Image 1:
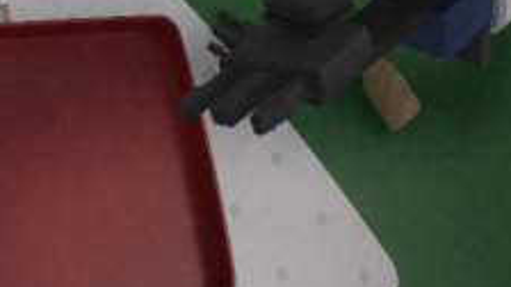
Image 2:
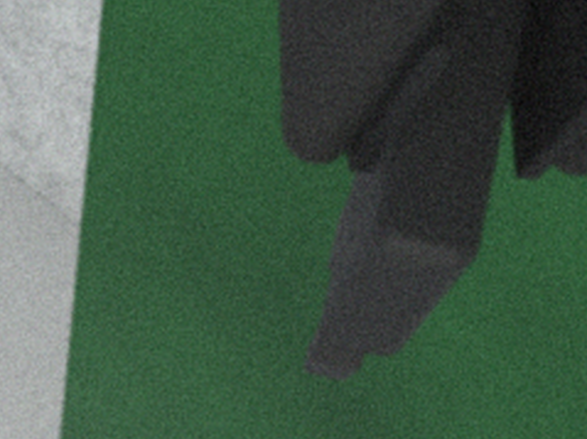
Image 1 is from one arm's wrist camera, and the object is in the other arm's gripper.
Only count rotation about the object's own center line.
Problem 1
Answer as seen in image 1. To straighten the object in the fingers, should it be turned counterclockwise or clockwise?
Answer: Clockwise

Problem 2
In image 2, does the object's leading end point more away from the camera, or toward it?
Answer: Away

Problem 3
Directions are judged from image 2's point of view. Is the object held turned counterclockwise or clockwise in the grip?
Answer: Clockwise

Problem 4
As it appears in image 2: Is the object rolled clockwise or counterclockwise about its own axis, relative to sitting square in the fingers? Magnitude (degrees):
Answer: 14° clockwise

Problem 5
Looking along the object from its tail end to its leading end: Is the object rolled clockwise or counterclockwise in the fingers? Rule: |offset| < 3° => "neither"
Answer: Clockwise
